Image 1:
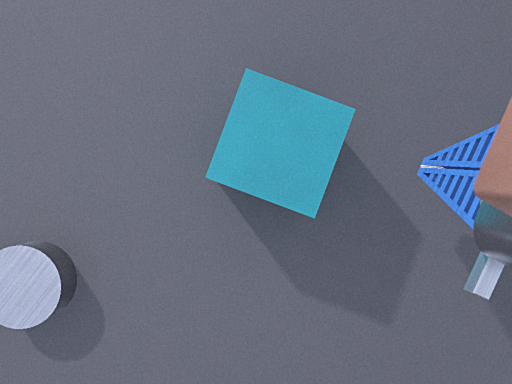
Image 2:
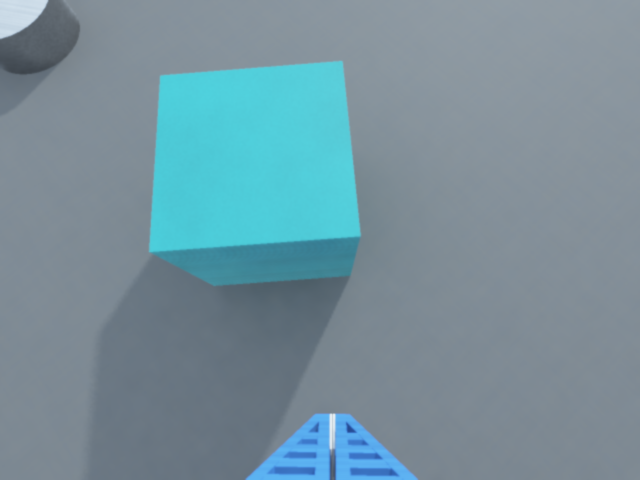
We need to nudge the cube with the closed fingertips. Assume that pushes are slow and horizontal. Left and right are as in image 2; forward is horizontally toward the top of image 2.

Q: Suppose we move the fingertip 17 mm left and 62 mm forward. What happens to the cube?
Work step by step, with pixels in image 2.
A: The push goes from (332, 434) to (279, 233).
In image 2, it goes mostly up.
The center of mass is at (268, 189). Projected to the push's height, it's at (265, 180).
The push's line passes through the center of mass.
Pushing up, through the center of mass, slides it with almost no turn.
Answer: It slides along with almost no turn.

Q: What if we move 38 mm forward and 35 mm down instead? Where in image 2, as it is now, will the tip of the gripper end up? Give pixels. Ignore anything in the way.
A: (331, 313)

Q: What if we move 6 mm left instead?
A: (312, 434)

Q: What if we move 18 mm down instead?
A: (332, 422)
